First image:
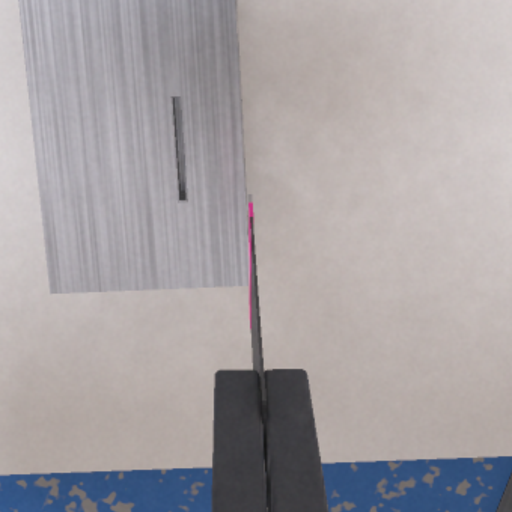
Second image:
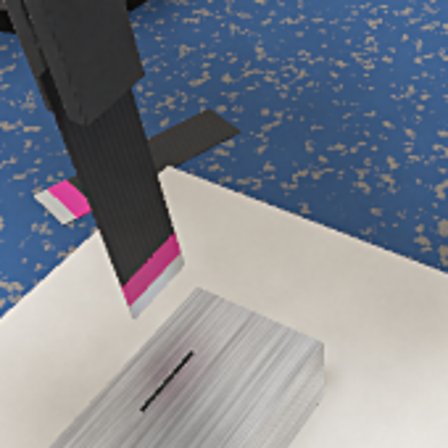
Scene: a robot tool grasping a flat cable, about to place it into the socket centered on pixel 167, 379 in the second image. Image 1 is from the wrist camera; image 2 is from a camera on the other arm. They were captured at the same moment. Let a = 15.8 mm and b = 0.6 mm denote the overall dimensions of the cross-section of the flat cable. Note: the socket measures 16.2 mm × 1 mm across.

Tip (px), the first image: (250, 246)
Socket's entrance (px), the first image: (179, 150)
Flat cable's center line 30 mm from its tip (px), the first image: (255, 338)
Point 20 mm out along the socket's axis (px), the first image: (170, 206)
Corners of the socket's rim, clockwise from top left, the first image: (172, 98), (178, 98), (185, 200), (179, 201)
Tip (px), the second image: (159, 291)
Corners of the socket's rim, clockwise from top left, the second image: (190, 349), (194, 351), (143, 410), (139, 408)
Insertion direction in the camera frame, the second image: [0.03, 0.73, 0.69]
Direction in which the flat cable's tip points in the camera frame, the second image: [0.10, 0.67, 0.74]
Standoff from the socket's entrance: 8.2 mm
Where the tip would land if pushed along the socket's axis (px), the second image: (165, 318)
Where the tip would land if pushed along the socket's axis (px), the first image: (249, 222)

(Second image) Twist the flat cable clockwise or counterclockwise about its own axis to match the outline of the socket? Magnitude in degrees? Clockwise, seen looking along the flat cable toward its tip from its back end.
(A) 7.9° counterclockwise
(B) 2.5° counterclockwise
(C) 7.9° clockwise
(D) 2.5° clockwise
B

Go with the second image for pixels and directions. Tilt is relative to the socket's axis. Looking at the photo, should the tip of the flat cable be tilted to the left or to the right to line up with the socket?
To the left.

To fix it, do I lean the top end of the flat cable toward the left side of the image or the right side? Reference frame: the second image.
Right side

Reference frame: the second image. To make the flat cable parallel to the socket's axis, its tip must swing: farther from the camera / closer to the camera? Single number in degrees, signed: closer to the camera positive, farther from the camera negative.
3.2

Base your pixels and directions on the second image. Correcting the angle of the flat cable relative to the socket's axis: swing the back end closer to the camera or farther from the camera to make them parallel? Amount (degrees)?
Farther, 3.2°

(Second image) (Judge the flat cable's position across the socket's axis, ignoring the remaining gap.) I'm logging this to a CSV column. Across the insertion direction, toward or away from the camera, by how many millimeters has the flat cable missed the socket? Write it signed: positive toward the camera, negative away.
-15.5

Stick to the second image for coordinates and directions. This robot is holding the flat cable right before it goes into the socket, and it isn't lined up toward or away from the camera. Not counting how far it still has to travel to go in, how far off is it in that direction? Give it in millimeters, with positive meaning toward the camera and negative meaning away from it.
-15.5 mm
